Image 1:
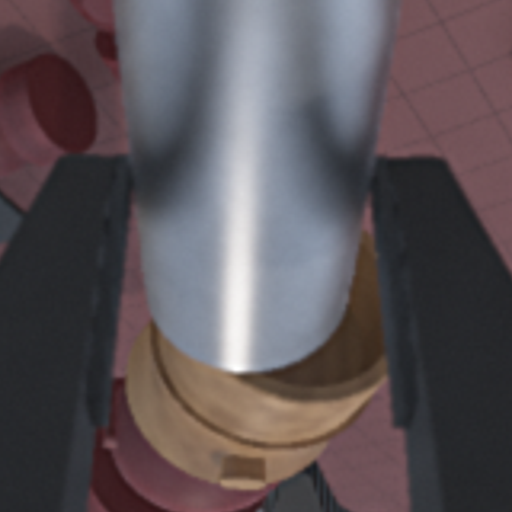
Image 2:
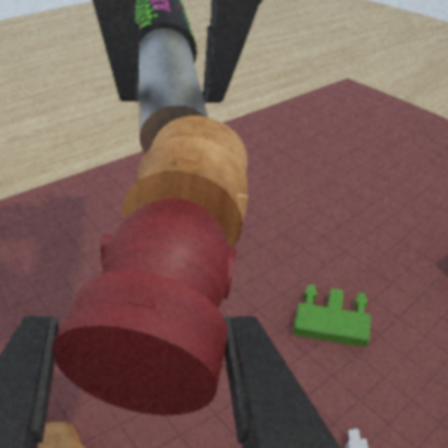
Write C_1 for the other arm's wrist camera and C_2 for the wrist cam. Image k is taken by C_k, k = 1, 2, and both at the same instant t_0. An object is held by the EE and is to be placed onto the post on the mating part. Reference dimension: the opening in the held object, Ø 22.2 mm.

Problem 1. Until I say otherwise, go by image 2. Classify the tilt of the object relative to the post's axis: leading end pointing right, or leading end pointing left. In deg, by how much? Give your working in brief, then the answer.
Leading end at (199, 158)
50 mm back along its center line: (156, 302)
If it were straight, that would be at (226, 309)
The difference has a component of 67.9 px left
At about 5.24 px/mm, that's 67.9 / 5.24 = 13.0 mm
Its back end leans asin(13.0 / 50) = 15° that way, so its leading end points right
Answer: Right, 15°
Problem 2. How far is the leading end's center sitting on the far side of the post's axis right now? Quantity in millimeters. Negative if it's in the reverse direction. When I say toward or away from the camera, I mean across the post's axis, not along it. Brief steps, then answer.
Image 2: leading end at (199, 158), post at (175, 137)
Image 1: leading end at (301, 296), post at (247, 282)
Let g be the gap along the axis, d the offset away from image 2's camera, and s the offset to the right in image 2
s ≈ 5.4 mm
In image 2 it looks 6.4 mm out along the axis: 0.55 g + 0.83 d - 0.03 s = 6.4
In image 1 it looks 1.5 mm out along the axis: 0.49 g - 0.86 d + 0.16 s = 1.5
Solving: g = 7.0 mm, d = 3.3 mm
Answer: 3.3
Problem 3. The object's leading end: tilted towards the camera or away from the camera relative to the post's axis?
Away
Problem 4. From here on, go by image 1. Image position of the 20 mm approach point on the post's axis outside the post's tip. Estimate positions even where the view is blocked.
(244, 362)
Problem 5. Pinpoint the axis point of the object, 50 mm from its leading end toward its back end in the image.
(188, 446)
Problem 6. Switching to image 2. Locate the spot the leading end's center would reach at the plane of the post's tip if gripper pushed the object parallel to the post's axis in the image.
(196, 143)
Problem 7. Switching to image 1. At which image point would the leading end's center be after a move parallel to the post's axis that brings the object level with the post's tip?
(305, 265)
